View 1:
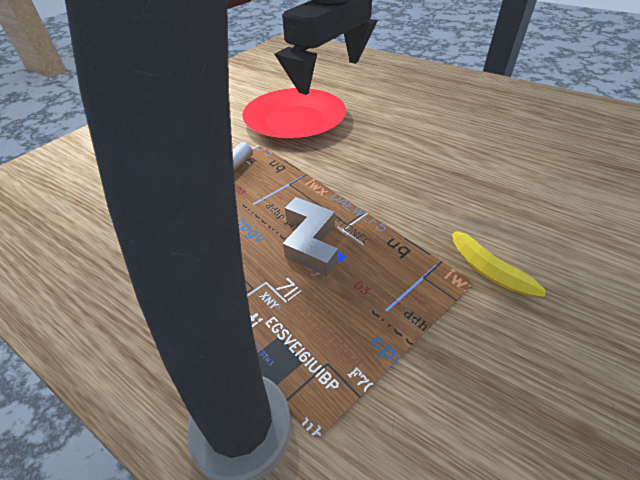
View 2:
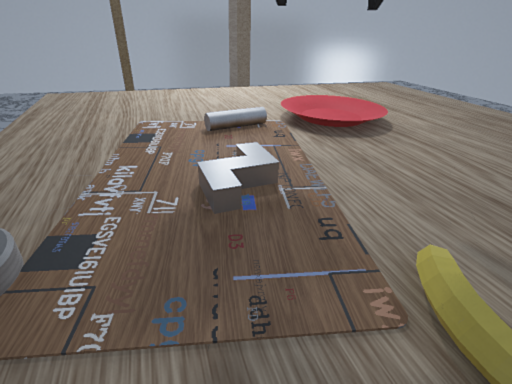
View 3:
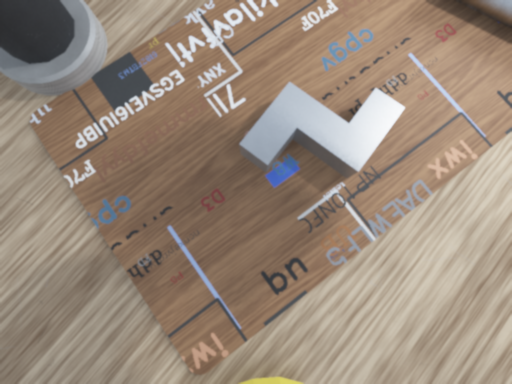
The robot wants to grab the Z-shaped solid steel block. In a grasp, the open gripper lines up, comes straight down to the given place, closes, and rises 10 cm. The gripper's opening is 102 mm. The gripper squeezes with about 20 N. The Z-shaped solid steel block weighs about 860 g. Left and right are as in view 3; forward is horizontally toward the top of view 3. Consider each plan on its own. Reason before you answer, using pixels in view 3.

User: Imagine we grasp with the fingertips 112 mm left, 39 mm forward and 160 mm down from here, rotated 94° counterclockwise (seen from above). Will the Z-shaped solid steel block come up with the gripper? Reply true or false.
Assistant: Open fingertips: [278, 183] and [351, 87]
Their height above the table: 13 mm
Way in: clear.
The fingers overlap it by 13 mm from their tips.
Width at the pads: 26 mm
Once gripped, the pads press on it head-on.
Weight: about 860 g
Center of mass: [319, 131], 1 mm horizontally from the middle of where it's gripped
The pads can hold that.
Answer: true

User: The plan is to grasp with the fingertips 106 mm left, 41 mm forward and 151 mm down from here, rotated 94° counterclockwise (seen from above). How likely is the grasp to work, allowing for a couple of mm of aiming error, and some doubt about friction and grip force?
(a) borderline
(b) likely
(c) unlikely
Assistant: Open fingertips: [287, 178] and [362, 80]
Their height above the table: 22 mm
Way in: clear.
The fingers overlap it by 4 mm from their tips.
Width at the pads: 26 mm
Once gripped, the pads press on it head-on.
Weight: about 860 g
Center of mass: [319, 131], 3 mm horizontally from the middle of where it's gripped
The pads can hold that.
Answer: b
